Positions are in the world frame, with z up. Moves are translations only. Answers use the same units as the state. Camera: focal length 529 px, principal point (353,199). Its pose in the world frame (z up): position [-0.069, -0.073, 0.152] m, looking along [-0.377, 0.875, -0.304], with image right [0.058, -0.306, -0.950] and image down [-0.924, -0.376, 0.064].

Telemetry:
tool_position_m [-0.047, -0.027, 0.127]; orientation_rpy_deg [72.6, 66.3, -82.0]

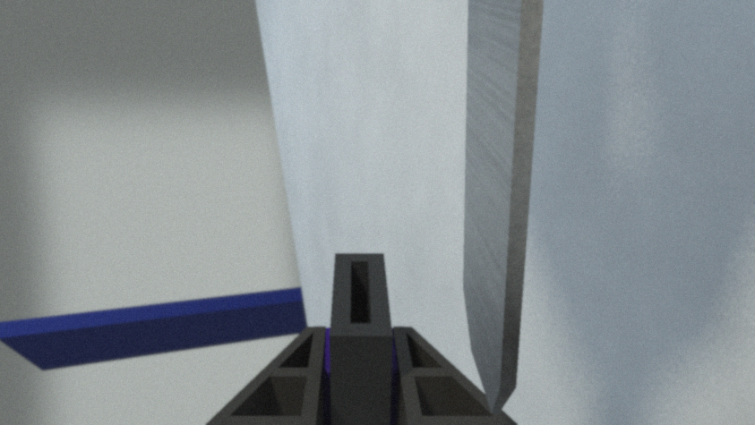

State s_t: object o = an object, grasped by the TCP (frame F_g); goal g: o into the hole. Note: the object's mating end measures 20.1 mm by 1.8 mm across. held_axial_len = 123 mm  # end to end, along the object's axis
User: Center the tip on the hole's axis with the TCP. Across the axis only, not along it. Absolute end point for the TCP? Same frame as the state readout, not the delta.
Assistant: [-0.047, 0.010, 0.132]
